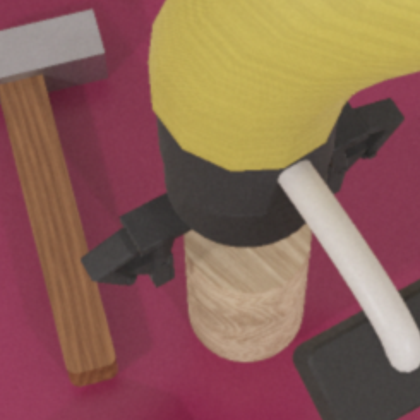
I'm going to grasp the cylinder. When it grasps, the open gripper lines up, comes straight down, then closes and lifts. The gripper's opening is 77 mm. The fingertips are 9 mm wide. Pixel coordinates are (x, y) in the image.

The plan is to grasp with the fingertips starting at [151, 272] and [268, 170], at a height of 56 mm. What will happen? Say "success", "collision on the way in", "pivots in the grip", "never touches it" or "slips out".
slips out
